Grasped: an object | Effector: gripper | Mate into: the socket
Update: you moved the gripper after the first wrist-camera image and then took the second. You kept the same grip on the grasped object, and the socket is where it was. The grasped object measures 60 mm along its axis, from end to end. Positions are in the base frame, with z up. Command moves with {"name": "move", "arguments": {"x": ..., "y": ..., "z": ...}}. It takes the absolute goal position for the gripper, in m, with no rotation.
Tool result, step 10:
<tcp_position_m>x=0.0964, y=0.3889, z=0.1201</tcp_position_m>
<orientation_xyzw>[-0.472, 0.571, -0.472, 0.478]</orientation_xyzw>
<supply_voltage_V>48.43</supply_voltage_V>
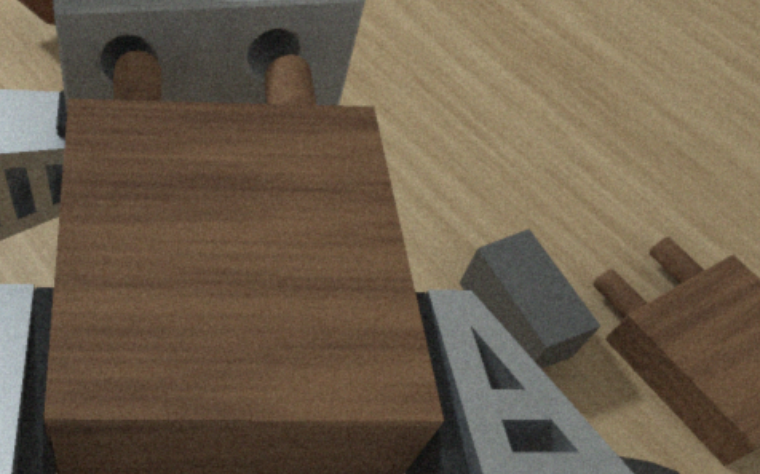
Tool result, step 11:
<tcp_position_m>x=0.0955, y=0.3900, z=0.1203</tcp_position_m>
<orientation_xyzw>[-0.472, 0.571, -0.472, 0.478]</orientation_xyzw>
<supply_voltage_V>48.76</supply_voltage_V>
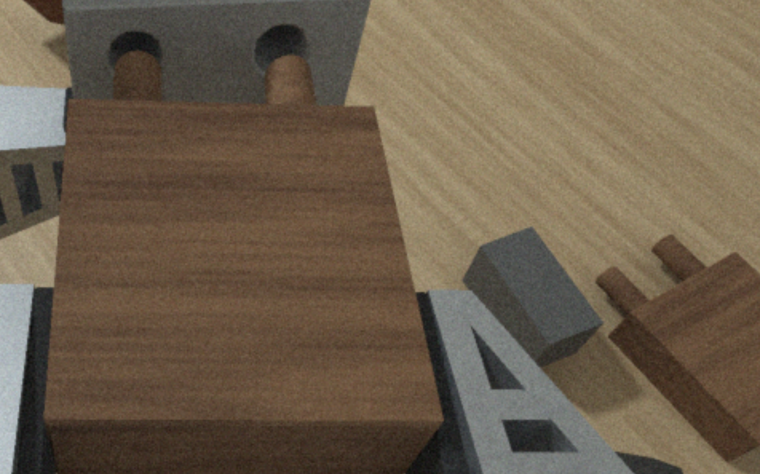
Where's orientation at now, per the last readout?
[-0.472, 0.571, -0.472, 0.478]
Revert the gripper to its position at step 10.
{"name": "move", "arguments": {"x": 0.0964, "y": 0.3889, "z": 0.1201}}
